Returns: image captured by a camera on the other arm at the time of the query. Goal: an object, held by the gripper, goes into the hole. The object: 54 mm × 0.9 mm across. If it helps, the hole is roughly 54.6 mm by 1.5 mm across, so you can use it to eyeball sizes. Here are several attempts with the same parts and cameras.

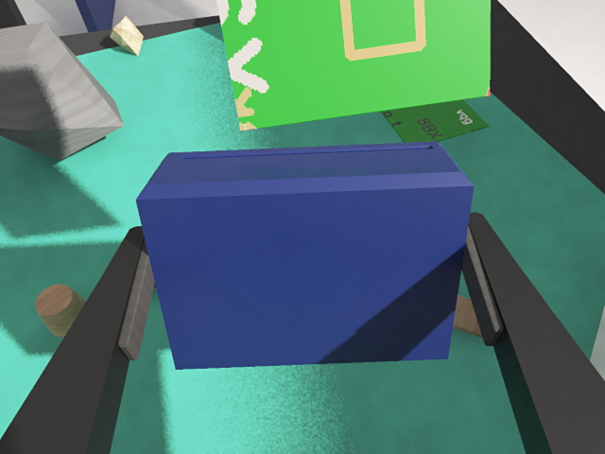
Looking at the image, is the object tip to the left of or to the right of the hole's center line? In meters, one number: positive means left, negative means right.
-0.0126

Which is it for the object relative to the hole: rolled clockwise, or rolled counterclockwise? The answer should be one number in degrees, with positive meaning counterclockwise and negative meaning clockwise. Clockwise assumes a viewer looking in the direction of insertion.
1

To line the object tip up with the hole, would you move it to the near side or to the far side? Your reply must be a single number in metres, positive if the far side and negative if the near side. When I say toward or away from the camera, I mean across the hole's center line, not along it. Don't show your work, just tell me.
-0.0027

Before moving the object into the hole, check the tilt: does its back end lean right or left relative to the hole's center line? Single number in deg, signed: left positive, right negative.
6

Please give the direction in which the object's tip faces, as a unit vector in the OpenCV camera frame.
[0.13, 0.93, 0.35]

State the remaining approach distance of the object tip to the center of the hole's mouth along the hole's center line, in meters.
0.0075 m

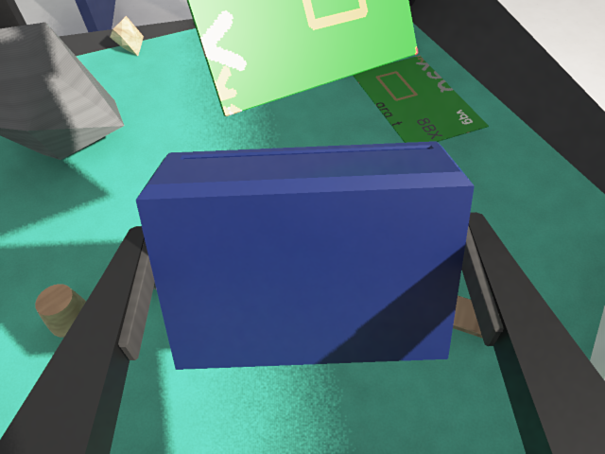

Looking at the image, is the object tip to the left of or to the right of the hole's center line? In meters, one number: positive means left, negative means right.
-0.0060

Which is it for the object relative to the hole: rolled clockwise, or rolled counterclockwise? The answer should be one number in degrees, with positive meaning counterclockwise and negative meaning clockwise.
35

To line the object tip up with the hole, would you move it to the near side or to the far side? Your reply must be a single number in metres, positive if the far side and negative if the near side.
-0.0073

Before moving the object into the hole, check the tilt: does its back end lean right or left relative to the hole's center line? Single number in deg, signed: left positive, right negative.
13

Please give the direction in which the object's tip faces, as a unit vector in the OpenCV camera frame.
[0.26, 0.91, 0.32]

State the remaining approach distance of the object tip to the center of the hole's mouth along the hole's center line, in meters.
0.0134 m

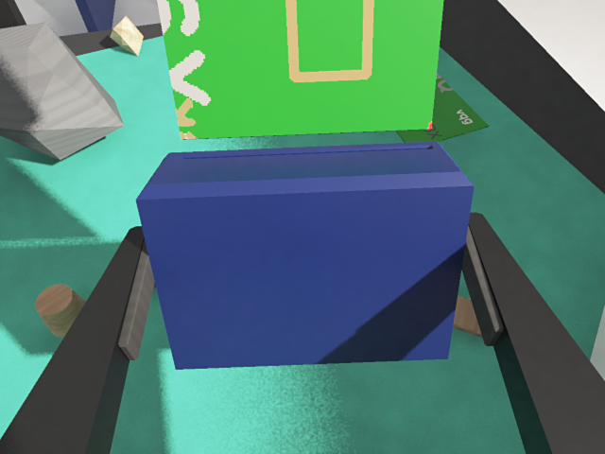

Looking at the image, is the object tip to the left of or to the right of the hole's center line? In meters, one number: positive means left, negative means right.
0.0000

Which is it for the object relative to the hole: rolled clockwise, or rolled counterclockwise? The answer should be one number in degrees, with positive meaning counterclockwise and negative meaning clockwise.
0

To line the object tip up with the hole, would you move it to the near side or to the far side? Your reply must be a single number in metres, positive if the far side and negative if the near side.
0.0000

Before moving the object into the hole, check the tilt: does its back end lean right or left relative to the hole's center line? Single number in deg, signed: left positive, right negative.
0

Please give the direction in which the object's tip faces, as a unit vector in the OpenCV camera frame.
[0.04, 0.87, 0.48]

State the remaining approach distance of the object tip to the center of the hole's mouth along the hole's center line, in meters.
0.0040 m

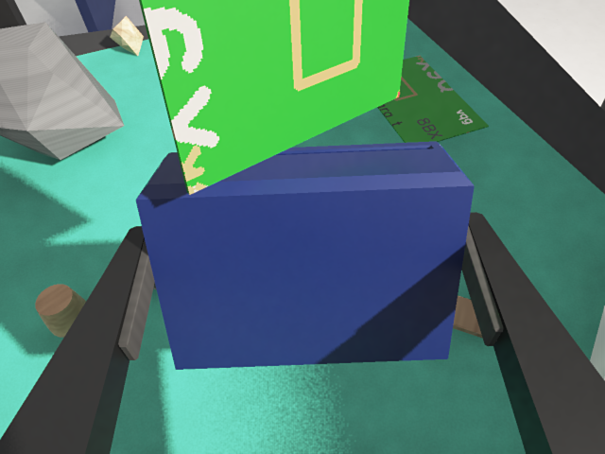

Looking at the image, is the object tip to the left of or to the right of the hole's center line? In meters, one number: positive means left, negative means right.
-0.0001

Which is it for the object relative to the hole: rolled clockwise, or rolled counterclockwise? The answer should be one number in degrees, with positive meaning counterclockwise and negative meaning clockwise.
38

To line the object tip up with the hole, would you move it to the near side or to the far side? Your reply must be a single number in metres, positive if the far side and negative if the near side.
0.0072

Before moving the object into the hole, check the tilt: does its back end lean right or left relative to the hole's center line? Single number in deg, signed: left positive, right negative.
0

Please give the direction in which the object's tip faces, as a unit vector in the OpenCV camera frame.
[0.04, 0.75, 0.66]

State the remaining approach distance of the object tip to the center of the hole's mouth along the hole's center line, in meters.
0.0053 m

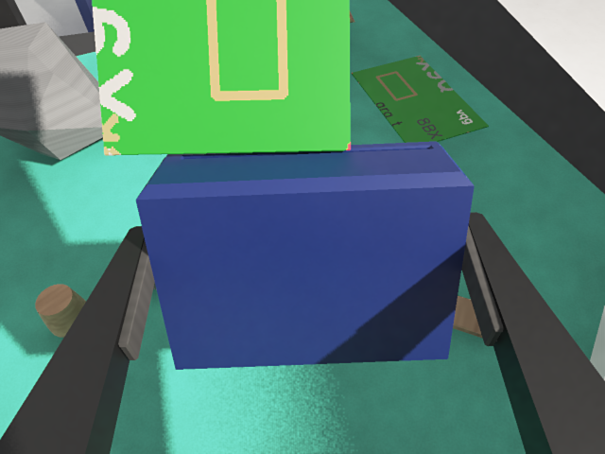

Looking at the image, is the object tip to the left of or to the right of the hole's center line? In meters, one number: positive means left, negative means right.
0.0174

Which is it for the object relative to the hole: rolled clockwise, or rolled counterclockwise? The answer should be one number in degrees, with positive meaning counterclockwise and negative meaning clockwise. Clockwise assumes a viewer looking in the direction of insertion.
-1

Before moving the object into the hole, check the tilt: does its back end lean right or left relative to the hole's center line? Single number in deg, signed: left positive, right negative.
-3

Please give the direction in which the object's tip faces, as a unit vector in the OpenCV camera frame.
[0.02, 0.99, 0.14]

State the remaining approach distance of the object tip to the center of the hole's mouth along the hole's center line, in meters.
0.0006 m

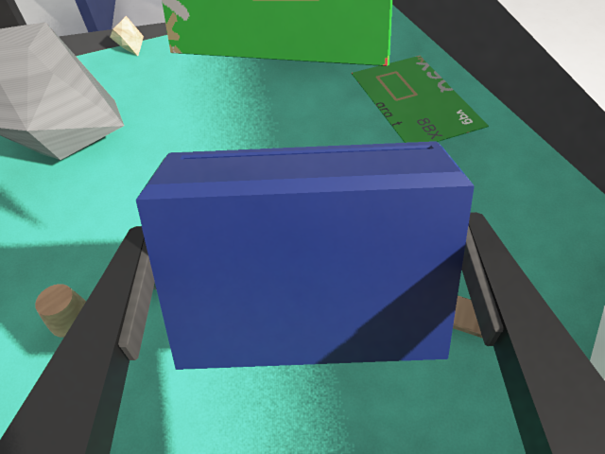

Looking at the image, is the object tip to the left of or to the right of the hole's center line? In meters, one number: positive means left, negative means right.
0.0074

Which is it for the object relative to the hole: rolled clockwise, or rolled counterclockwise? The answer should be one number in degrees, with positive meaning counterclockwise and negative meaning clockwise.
-30

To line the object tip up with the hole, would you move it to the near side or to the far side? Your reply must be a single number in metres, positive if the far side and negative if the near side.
-0.0059

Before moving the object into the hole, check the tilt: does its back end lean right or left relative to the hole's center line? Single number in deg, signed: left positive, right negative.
0

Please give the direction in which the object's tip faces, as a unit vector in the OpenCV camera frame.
[0.04, 0.87, 0.49]

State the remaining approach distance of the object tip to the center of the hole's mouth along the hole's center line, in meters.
0.0190 m

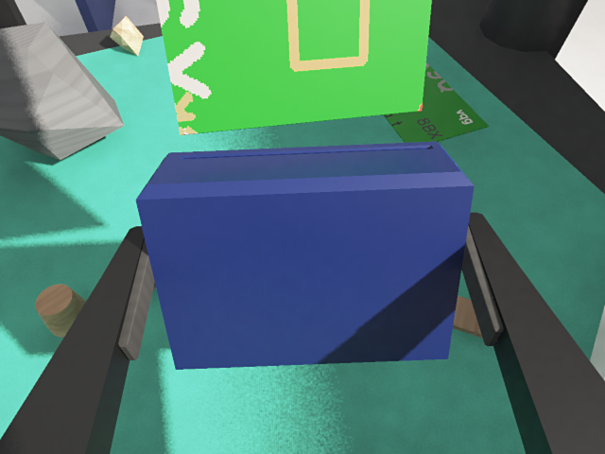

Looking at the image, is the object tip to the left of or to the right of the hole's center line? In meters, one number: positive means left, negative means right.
0.0000

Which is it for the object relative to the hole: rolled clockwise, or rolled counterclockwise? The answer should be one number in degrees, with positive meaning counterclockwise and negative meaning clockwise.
11

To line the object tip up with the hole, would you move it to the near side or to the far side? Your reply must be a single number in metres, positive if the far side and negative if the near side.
-0.0029

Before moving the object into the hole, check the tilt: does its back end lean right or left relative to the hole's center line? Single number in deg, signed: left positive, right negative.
0

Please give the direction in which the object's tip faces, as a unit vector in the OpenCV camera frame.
[0.04, 0.86, 0.50]

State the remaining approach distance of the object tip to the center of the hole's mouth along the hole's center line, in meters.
0.0058 m

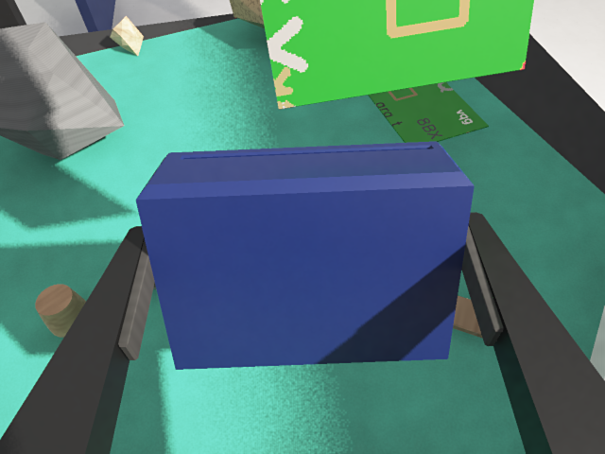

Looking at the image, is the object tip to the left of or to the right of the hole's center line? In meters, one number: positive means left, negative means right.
-0.0204

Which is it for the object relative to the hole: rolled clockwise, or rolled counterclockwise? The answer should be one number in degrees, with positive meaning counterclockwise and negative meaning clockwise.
4

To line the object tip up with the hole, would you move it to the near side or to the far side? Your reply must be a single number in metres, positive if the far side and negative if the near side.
-0.0075

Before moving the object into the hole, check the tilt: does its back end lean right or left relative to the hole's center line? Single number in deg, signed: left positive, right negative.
5

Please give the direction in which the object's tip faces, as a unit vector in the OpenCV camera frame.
[0.13, 0.80, 0.59]

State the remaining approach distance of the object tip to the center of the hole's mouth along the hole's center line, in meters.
0.0116 m
